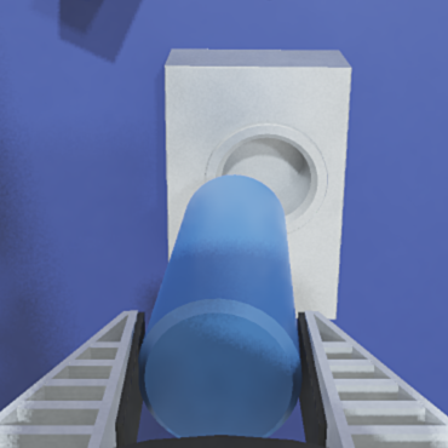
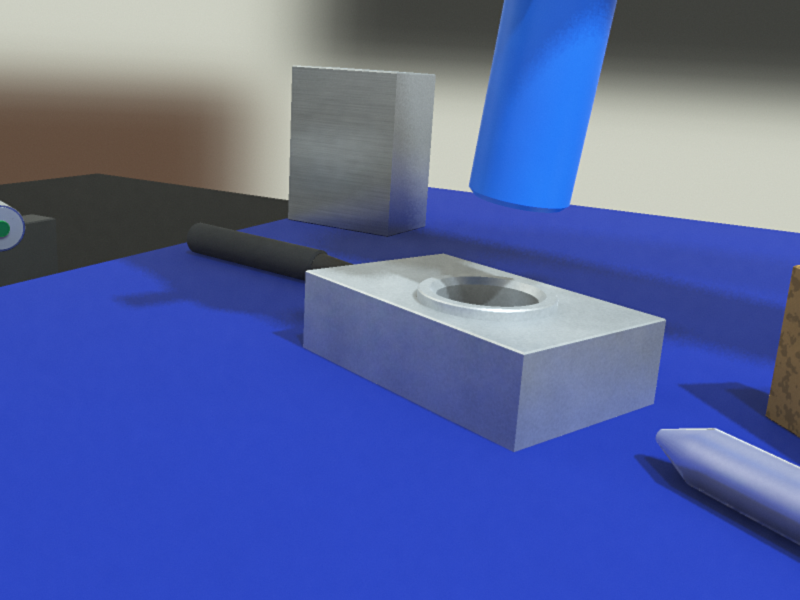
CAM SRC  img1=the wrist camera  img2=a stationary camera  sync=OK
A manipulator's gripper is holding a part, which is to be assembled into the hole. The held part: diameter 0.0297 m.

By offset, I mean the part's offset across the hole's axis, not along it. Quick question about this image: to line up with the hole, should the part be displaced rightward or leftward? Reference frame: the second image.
It should be displaced leftward.
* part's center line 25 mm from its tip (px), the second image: x=535, y=114
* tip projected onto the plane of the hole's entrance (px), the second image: x=509, y=285
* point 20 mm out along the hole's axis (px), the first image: x=269, y=209
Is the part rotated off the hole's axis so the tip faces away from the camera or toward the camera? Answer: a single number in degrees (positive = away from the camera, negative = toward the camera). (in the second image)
2
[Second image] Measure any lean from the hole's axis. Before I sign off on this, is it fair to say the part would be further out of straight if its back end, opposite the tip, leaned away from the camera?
No
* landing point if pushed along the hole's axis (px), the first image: x=234, y=185
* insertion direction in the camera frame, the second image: [-0.06, 0.96, 0.26]
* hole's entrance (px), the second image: x=487, y=290
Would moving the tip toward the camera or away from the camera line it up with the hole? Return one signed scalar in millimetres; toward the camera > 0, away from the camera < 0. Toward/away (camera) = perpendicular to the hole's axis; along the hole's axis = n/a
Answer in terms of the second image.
8.6
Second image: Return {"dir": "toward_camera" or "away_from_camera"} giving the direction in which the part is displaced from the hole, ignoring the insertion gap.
{"dir": "away_from_camera"}
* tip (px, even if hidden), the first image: x=234, y=221
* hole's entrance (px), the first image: x=266, y=182
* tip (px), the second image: x=517, y=200
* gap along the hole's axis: 25.6 mm
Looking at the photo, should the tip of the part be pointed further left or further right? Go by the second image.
It should be pointed further right.
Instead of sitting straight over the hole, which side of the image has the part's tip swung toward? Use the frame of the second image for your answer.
Left
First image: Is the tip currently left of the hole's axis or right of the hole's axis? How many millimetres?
left, 10.6 mm
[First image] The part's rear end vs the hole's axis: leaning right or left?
left
